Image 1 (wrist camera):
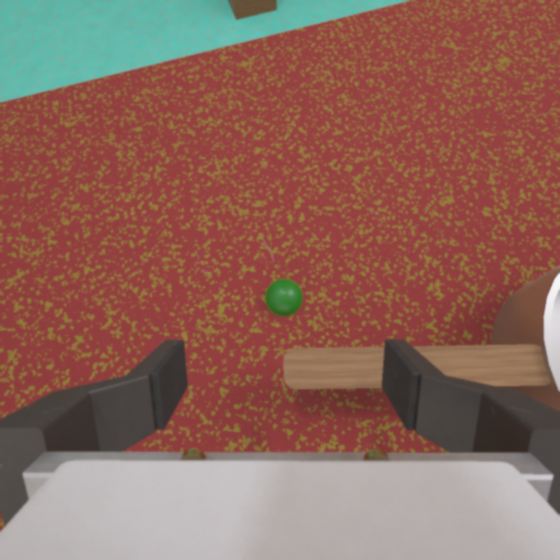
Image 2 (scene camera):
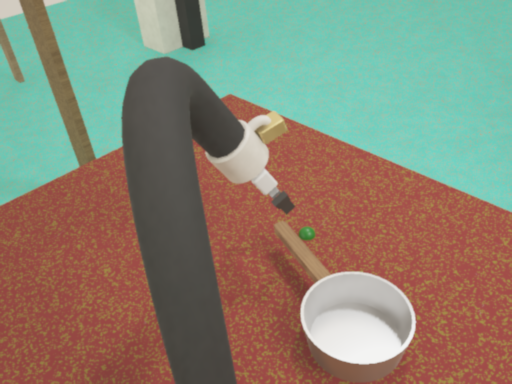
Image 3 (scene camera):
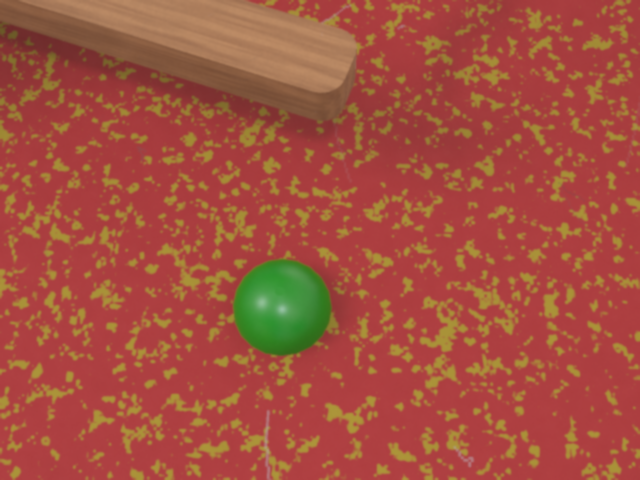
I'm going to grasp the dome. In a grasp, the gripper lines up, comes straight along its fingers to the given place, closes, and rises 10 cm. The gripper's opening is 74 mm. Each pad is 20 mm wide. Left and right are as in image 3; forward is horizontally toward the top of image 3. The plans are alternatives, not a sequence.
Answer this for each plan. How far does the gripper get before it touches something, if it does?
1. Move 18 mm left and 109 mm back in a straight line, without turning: All the way
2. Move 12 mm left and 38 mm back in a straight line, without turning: All the way
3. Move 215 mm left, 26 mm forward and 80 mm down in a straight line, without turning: About 207 mm
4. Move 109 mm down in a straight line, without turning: About 54 mm
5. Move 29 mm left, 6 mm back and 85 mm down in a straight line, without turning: About 56 mm
